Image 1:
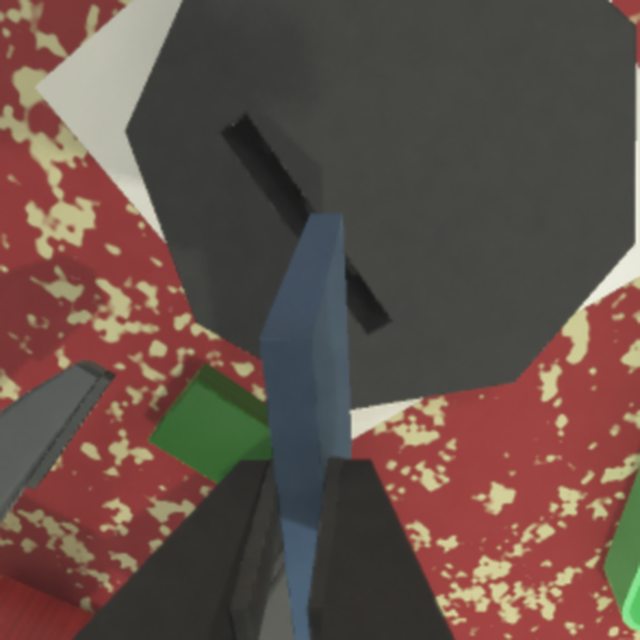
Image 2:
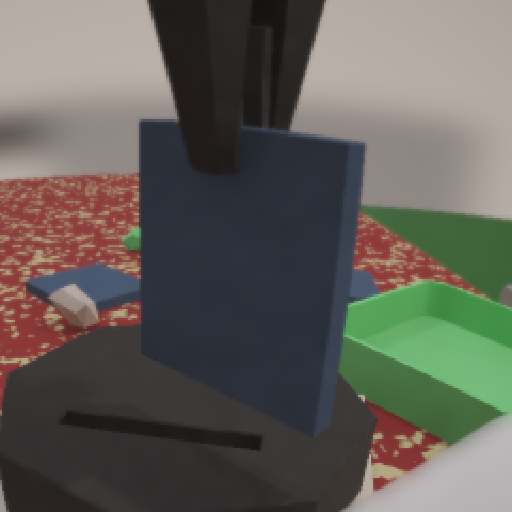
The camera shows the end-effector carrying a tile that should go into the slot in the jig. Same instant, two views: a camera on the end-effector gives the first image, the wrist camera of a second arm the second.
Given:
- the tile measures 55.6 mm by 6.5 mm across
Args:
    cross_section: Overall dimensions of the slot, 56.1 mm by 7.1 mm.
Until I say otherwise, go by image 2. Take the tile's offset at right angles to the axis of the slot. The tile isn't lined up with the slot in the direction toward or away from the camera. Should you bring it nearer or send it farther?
Farther

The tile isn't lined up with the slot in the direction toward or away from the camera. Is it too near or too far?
Too near

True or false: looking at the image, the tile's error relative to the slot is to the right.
True

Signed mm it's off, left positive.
-17.1 mm

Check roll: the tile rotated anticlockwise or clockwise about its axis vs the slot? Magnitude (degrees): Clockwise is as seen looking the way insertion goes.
33 deg clockwise
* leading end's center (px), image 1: (333, 340)
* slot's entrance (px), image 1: (311, 234)
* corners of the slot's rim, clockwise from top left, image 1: (220, 133), (245, 114), (390, 320), (367, 335)
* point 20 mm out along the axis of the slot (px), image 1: (302, 260)
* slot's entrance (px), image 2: (158, 429)
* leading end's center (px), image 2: (226, 387)
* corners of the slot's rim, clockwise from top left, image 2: (67, 409), (262, 435), (260, 449), (58, 422)
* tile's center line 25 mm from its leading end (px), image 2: (232, 289)
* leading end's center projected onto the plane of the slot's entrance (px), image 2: (222, 449)
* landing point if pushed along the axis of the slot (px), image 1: (338, 309)
